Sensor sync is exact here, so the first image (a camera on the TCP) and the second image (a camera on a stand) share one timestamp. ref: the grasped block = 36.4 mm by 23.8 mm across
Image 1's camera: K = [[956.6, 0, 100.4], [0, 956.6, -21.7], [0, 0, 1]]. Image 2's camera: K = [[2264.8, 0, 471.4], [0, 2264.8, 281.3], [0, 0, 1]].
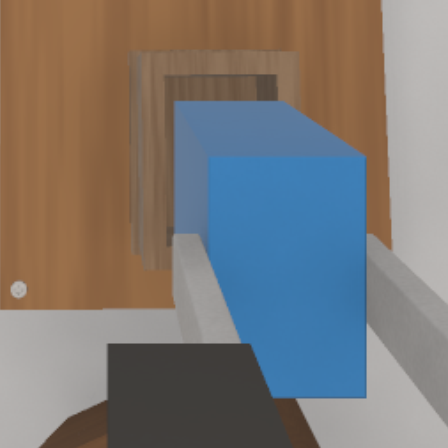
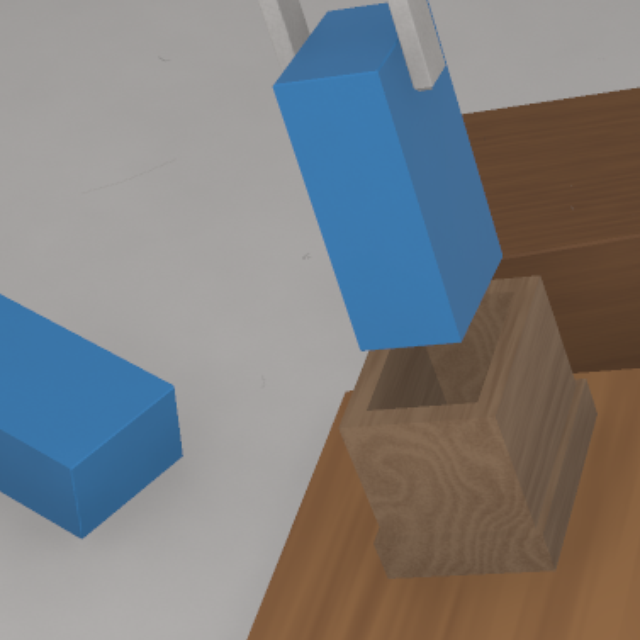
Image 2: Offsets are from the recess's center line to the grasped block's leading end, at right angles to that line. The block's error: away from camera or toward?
Away from the camera.

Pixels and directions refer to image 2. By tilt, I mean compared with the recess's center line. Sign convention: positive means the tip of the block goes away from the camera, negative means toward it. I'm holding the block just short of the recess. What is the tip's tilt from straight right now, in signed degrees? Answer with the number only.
-6.3

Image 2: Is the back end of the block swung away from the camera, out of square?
Yes

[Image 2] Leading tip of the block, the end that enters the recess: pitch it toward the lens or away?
Away

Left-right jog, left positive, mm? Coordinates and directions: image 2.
2 mm

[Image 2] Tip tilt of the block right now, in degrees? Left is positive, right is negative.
+2.6°
